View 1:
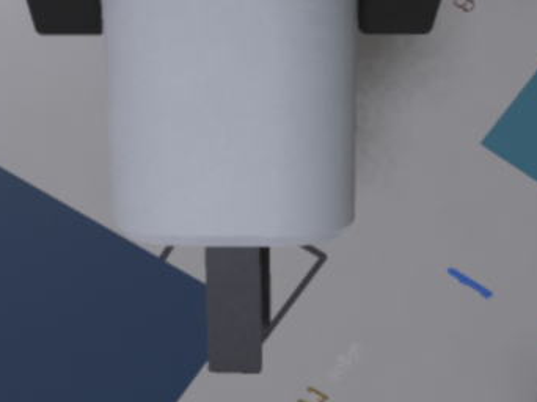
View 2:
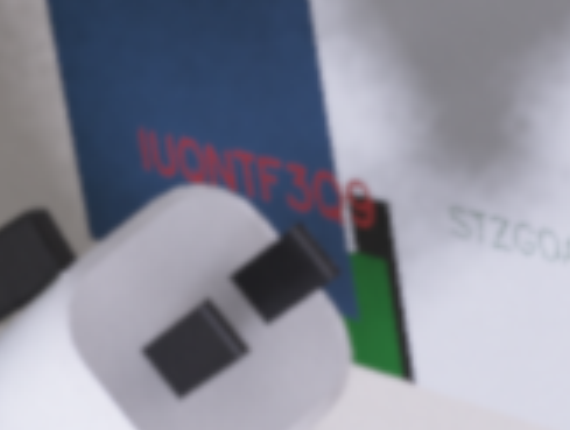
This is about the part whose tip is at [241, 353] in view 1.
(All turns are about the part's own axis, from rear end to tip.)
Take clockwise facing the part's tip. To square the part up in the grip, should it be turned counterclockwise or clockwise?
Clockwise
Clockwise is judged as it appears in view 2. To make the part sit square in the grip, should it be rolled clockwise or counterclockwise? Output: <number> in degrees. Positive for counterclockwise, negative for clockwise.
-7
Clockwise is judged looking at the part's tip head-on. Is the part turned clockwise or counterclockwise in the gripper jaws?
Counterclockwise
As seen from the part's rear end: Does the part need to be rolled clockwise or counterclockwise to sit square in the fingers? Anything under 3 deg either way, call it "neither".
Counterclockwise
